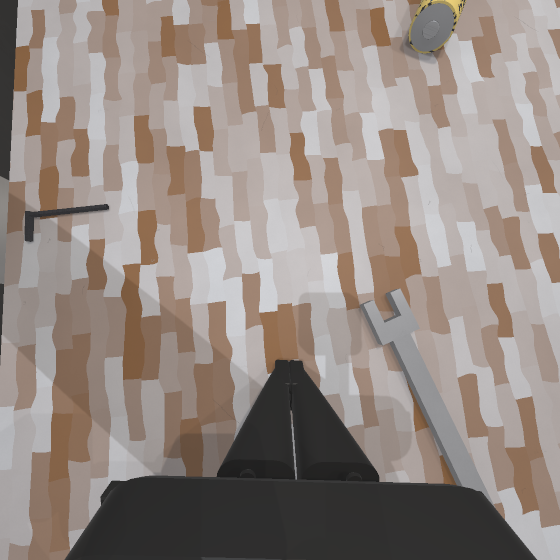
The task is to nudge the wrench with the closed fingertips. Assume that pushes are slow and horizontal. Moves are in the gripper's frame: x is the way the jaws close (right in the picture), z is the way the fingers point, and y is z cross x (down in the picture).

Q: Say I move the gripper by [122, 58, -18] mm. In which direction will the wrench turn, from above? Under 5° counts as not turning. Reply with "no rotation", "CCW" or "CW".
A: CCW

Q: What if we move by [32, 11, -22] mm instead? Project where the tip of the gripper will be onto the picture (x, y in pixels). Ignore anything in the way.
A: [341, 410]

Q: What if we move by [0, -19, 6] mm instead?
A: [289, 341]
